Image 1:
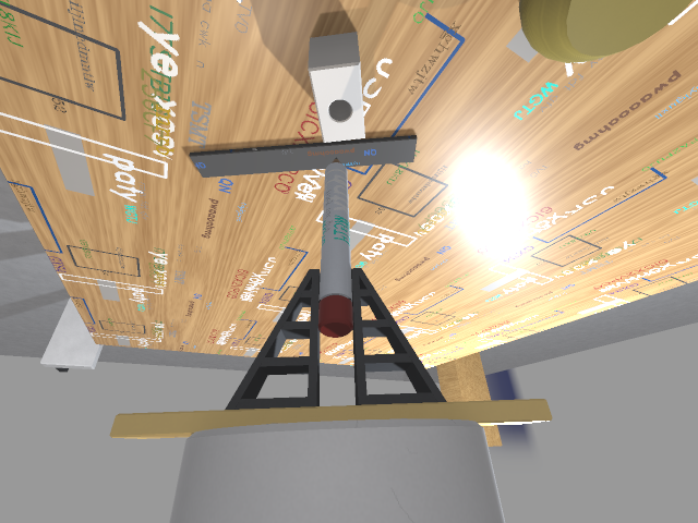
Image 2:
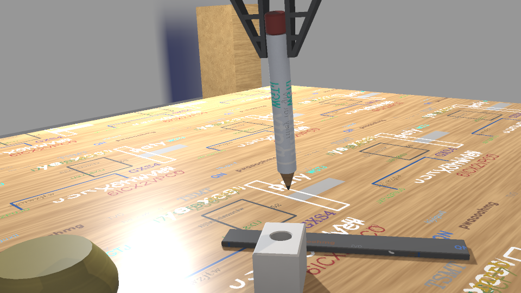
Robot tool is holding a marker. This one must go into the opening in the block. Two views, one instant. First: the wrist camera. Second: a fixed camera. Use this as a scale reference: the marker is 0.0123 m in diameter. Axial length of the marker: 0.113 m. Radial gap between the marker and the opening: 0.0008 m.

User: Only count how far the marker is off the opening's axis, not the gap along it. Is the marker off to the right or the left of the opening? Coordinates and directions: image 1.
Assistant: It's off to the left.
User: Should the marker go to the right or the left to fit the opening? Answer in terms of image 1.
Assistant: It should go to the right.
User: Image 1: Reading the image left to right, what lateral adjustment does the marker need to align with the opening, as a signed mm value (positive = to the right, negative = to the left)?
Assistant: +3 mm
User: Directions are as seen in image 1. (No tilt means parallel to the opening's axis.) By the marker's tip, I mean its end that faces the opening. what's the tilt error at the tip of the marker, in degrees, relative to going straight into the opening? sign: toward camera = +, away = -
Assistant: -11°
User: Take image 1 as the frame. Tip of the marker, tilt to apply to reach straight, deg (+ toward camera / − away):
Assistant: 11°
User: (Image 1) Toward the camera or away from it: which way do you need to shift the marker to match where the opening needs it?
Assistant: Toward
